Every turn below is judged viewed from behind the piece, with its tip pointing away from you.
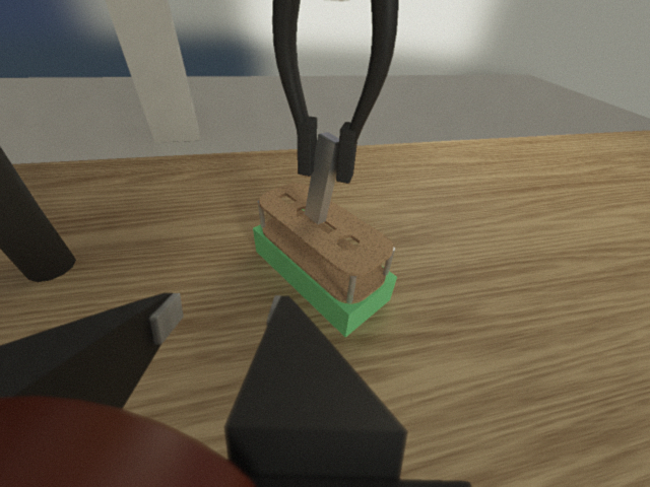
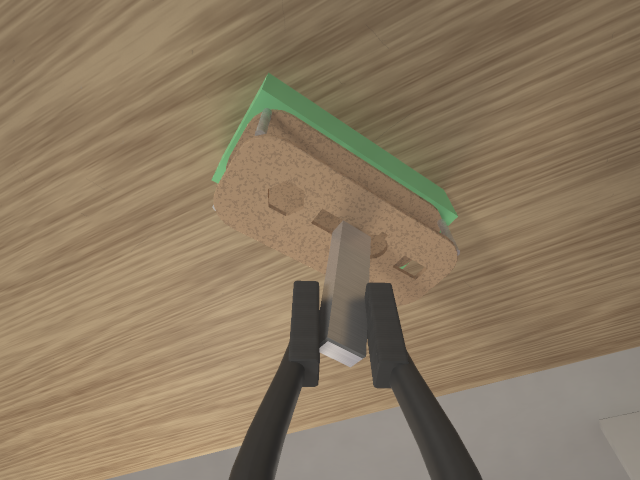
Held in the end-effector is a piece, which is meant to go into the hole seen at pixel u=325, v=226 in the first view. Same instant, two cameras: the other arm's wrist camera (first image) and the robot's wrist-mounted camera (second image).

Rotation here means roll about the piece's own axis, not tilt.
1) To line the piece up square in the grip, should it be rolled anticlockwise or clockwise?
Anticlockwise
